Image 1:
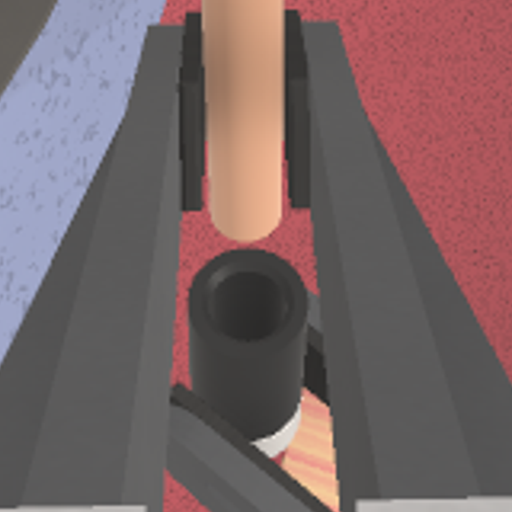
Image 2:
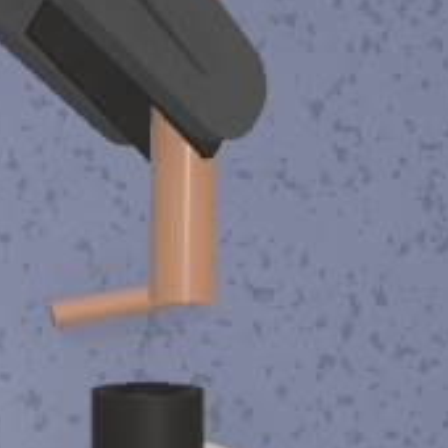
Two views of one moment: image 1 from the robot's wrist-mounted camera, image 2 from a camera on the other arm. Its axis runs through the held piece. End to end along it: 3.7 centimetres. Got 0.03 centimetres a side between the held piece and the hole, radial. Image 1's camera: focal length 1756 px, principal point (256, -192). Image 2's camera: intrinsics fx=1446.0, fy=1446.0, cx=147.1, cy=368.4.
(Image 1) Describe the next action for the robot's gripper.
Move the held piece 0.47 cm towards the camera. Then guide it straight in.
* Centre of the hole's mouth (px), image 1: (247, 302)
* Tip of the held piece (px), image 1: (246, 210)
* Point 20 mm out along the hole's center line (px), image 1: (250, 191)
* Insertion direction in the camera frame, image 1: [-0.01, 0.69, 0.72]
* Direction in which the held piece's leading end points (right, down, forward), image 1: [0.01, 0.71, 0.70]
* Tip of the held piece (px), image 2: (180, 300)
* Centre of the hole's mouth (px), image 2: (147, 389)
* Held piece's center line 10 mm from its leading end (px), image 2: (182, 204)
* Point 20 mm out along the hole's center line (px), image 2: (147, 193)
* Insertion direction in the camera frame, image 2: [0.00, 0.99, 0.12]
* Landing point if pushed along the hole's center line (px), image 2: (180, 385)
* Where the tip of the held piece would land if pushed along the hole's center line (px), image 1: (245, 257)
